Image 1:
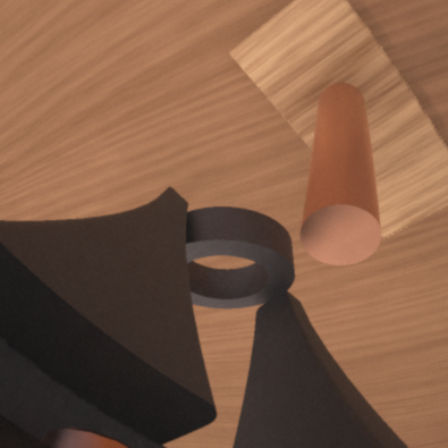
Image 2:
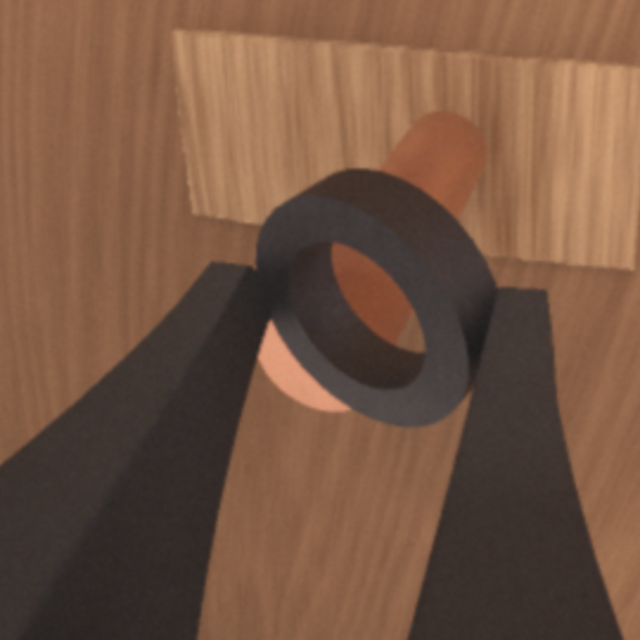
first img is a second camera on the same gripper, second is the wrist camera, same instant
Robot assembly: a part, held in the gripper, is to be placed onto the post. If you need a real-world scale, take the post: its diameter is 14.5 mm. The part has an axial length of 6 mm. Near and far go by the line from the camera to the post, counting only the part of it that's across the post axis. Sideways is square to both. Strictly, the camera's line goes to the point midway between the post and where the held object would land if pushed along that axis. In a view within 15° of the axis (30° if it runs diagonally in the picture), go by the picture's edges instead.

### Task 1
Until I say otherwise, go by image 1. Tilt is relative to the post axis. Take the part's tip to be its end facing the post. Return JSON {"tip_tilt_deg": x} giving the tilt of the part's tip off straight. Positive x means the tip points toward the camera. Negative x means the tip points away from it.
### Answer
{"tip_tilt_deg": 11.6}

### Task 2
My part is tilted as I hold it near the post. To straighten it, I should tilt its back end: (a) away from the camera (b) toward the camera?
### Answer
b

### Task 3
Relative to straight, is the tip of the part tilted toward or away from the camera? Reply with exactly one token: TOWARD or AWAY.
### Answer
TOWARD

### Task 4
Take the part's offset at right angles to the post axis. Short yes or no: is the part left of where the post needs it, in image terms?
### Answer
Yes

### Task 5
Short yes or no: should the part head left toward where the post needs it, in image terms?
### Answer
No

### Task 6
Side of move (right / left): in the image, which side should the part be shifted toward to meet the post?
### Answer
Right

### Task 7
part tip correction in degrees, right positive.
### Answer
13.5

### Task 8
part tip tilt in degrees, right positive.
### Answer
-13.5

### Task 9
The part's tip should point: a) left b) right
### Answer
b

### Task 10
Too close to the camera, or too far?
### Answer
Too far.

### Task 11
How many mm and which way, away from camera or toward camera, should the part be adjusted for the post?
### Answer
2.8 mm toward the camera.
